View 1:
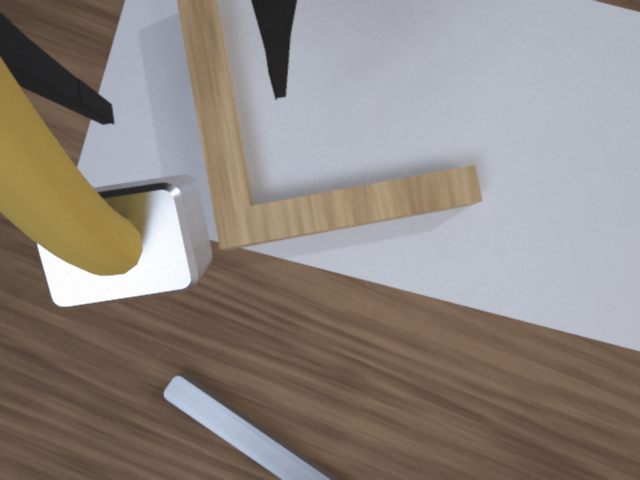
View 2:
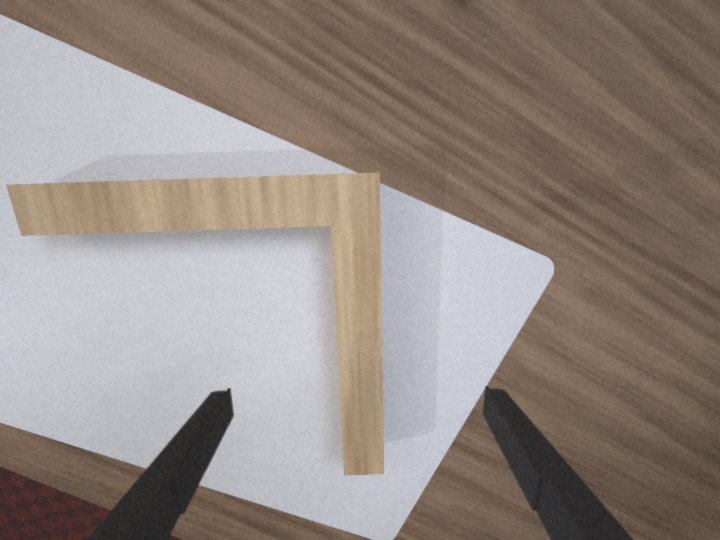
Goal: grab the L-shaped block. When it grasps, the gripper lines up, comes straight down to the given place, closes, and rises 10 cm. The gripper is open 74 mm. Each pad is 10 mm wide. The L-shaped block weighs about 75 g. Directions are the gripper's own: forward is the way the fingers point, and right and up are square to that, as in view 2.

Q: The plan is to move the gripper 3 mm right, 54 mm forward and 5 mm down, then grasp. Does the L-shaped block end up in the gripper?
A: No.
